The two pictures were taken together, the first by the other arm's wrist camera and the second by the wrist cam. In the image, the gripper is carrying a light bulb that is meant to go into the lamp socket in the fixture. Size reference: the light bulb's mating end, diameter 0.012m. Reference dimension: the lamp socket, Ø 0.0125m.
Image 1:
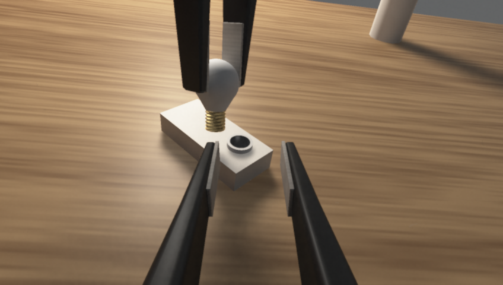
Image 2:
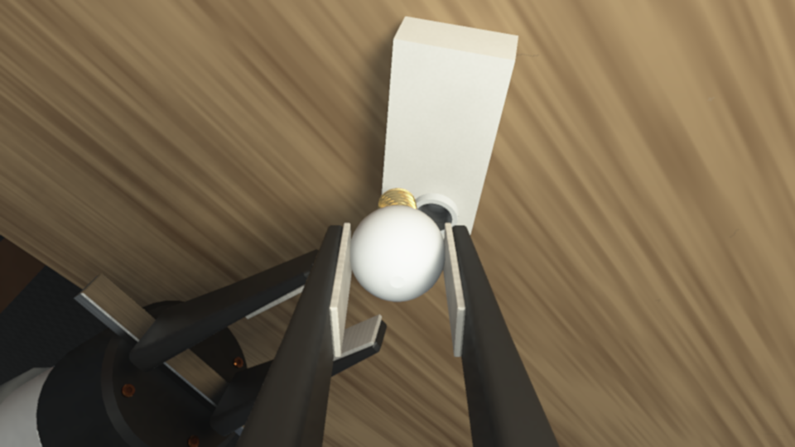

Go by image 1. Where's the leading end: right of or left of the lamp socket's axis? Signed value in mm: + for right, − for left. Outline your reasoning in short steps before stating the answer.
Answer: Leading end at (215, 129), lamp socket at (240, 141)
Gap along the axis ≈ 8.2 mm
Pushed straight in, it lands at (214, 140)
Its miss has a component of 25.4 px left
Scale that way ≈ 1.67 px/mm
Offset = 25.4 / 1.67 = 15.2 mm
=> -15.2
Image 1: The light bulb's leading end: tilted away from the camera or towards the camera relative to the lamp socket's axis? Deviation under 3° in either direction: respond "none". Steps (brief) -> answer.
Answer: If it were straight, the light bulb would be seen about 54° from end-on
It's seen about 72° from end-on
Its tail end leans 72 - 54 = 18° away from the camera, so its leading end points towards the camera
=> Towards
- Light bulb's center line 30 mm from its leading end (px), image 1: (216, 77)
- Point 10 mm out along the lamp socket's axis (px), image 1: (241, 128)
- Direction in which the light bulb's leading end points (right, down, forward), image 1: [-0.06, 0.94, 0.34]
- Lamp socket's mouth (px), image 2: (433, 217)
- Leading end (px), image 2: (397, 204)
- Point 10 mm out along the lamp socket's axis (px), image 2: (428, 238)
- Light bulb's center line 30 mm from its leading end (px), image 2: (397, 259)
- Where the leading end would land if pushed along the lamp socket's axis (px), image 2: (403, 187)
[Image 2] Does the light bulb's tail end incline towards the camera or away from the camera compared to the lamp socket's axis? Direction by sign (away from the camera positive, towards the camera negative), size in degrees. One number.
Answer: -16
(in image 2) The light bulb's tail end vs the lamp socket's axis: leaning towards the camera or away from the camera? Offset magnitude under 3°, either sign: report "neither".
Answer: Towards
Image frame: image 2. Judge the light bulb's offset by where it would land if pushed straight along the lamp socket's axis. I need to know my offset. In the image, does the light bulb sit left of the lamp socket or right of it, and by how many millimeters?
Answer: Left of it, 12.3 mm
